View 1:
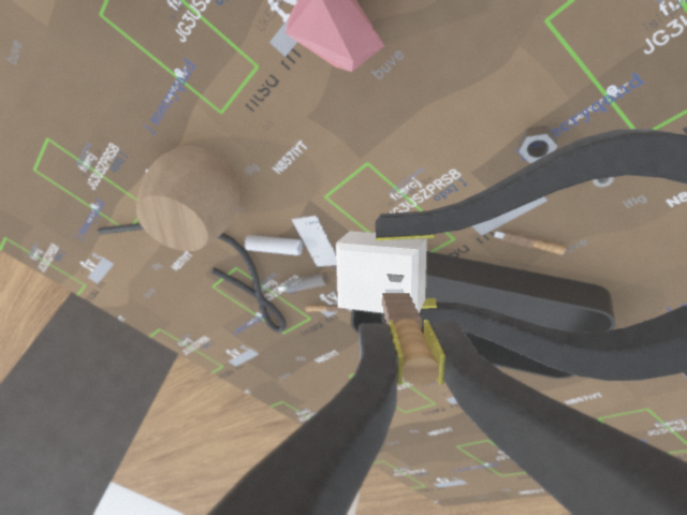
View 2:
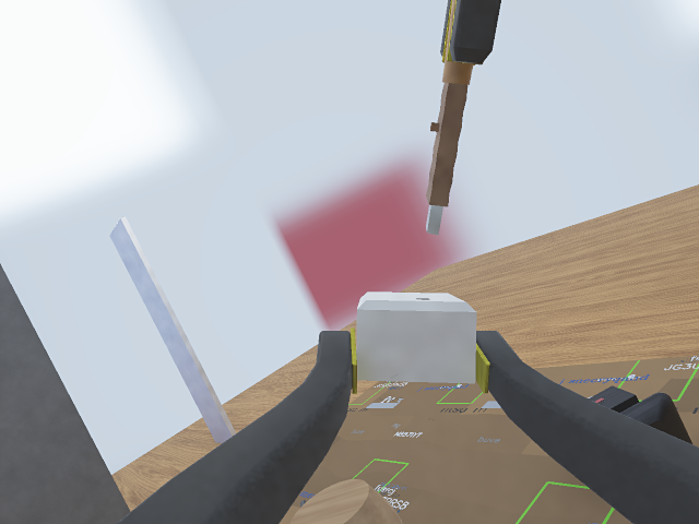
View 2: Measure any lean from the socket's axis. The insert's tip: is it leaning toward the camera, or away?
away
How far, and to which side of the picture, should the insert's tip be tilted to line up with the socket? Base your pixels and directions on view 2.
7.7° to the right
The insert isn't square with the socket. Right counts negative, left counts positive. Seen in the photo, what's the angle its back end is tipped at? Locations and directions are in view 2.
-7.7°
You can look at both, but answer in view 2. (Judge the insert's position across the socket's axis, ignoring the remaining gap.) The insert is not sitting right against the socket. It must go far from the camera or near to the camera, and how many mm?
Far from the camera, by 3 mm.
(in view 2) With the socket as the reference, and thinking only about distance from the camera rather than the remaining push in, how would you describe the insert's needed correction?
Further from the camera
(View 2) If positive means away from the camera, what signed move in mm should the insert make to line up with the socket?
+3 mm
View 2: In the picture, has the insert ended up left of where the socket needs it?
No
